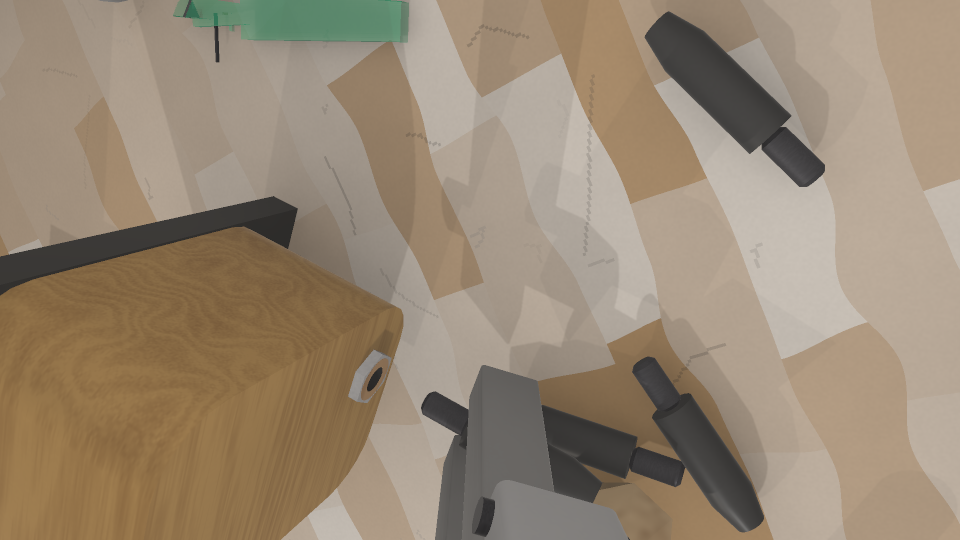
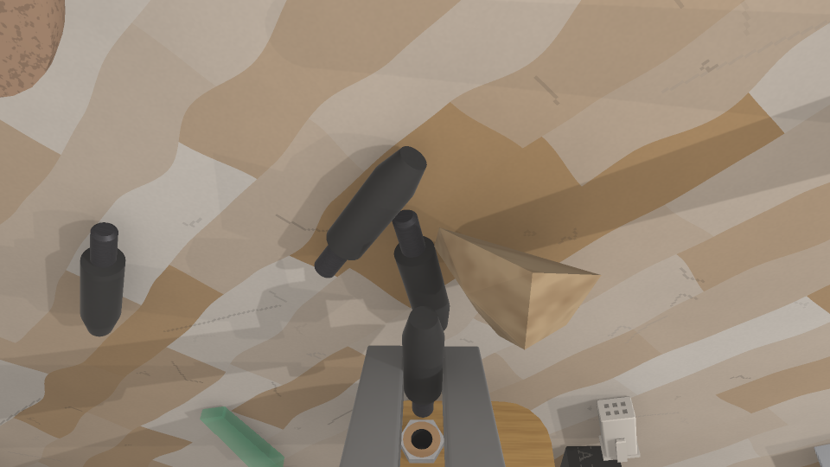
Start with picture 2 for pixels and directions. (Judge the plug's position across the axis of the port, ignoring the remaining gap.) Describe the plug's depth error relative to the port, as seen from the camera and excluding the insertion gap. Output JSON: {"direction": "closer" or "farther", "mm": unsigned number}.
{"direction": "farther", "mm": 3}
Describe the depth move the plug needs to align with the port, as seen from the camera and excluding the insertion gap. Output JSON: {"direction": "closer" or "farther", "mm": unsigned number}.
{"direction": "closer", "mm": 3}
